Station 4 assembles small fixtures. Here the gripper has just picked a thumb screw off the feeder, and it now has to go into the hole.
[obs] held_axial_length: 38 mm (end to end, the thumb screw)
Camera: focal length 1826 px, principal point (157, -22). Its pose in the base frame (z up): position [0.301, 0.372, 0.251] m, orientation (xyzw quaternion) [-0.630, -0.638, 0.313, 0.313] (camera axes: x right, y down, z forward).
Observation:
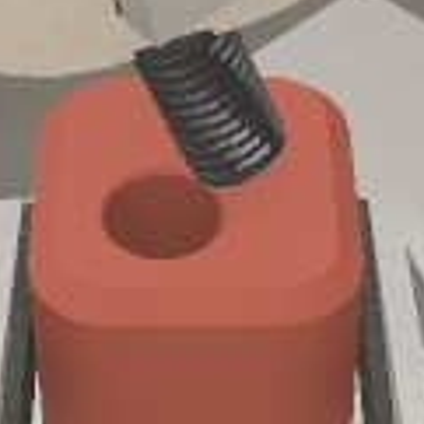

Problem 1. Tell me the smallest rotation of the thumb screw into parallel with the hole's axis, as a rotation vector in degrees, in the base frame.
[-21, 0, 0]
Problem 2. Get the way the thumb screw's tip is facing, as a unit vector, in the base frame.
[0.01, 0.38, -0.93]
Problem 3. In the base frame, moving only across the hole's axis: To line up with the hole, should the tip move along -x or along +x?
+x
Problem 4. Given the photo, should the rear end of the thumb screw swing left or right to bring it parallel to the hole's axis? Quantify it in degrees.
Right, 21°
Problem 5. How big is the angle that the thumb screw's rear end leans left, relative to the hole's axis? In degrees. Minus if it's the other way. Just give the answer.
+21
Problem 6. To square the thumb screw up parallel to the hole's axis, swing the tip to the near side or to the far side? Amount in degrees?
0°
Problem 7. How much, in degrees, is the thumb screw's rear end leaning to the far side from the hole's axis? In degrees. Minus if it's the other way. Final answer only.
0
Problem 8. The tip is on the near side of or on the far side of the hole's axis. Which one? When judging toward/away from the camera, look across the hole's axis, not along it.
Far side
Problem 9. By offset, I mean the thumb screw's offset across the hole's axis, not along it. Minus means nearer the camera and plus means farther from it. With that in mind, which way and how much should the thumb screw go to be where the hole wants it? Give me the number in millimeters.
-3.6 mm
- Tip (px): (238, 151)
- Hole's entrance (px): (163, 212)
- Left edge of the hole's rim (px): (103, 212)
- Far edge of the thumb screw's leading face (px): (237, 117)
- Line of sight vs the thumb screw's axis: 50°
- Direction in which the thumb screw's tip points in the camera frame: [0.37, 0.74, 0.56]
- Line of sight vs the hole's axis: 45°
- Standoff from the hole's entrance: 2.9 mm
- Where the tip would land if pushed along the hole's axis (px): (238, 179)
